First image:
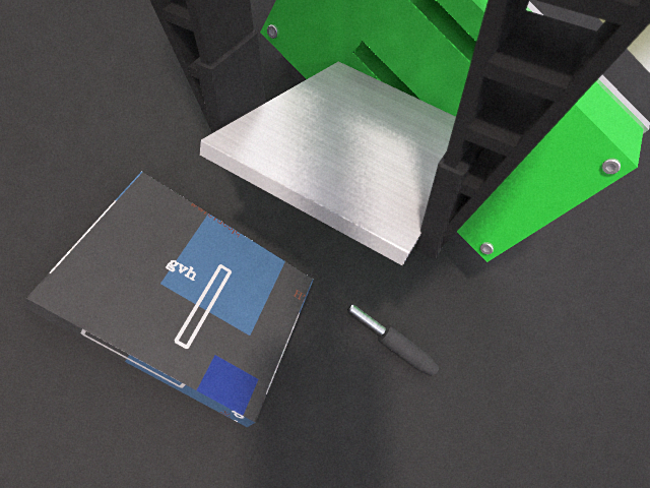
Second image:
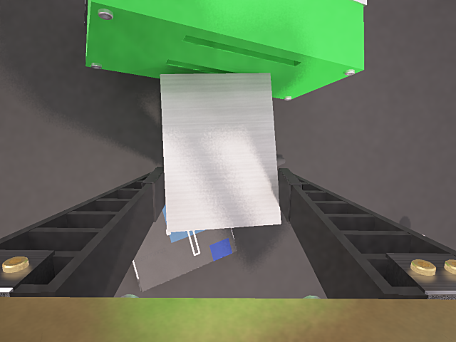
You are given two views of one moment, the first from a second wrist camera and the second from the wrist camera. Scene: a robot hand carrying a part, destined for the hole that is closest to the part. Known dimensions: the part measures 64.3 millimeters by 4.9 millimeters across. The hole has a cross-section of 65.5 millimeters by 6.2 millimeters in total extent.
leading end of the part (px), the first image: [406, 99]
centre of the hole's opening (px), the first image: [414, 104]
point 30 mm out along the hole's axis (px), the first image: [382, 130]
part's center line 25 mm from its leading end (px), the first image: [384, 120]
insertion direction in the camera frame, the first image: [0.51, -0.50, 0.70]
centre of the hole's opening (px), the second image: [221, 72]
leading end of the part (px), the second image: [216, 74]
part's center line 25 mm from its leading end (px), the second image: [218, 116]
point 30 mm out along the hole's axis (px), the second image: [220, 122]
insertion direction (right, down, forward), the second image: [0.01, -1.00, 0.06]
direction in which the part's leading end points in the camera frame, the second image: [-0.06, -1.00, 0.07]
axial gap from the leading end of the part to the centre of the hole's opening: 2.3 mm
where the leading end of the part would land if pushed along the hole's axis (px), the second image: [216, 71]
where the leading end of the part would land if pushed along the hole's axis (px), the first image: [408, 98]

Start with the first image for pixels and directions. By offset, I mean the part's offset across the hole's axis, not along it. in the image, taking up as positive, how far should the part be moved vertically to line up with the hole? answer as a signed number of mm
-2.3 mm

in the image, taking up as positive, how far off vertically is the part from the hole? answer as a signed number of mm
+2.3 mm

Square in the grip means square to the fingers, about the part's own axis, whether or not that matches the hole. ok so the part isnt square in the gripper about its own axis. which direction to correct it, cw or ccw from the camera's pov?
ccw

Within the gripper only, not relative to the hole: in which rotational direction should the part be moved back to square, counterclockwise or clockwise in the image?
Counterclockwise

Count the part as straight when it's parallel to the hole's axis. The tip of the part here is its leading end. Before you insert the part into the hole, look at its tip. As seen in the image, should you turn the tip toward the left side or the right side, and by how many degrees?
The right side, 4 degrees

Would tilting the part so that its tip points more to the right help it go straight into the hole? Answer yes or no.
yes

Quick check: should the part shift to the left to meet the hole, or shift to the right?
It should shift to the right.

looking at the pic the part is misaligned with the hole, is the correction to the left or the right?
to the right

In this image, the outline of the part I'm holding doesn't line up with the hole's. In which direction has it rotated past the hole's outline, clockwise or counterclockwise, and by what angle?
Counterclockwise, 19°.

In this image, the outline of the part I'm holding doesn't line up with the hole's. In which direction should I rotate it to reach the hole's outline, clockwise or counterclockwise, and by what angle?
Clockwise, 19°.

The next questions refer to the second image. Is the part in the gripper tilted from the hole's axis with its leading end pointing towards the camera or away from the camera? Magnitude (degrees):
1° away
